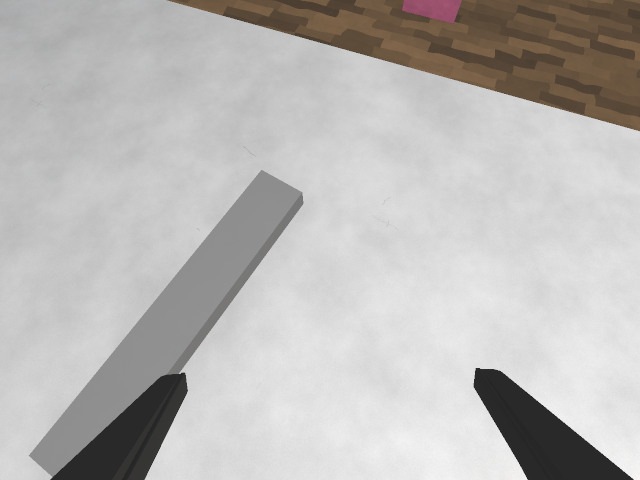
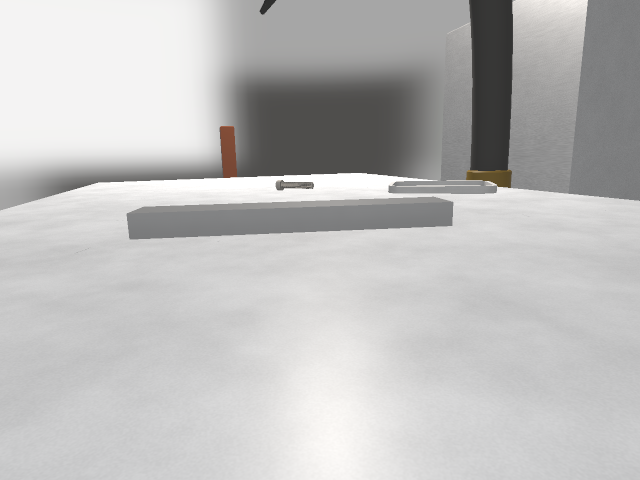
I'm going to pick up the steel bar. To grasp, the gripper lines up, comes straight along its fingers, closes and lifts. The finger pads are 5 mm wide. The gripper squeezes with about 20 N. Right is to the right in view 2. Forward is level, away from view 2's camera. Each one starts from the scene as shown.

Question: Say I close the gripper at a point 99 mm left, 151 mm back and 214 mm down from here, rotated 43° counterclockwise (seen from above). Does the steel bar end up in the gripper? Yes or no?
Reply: No

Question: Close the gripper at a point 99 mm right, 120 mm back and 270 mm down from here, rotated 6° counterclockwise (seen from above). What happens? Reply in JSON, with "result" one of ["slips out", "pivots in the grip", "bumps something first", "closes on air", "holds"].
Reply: {"result": "bumps something first"}

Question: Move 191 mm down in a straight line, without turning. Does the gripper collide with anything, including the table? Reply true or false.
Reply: false
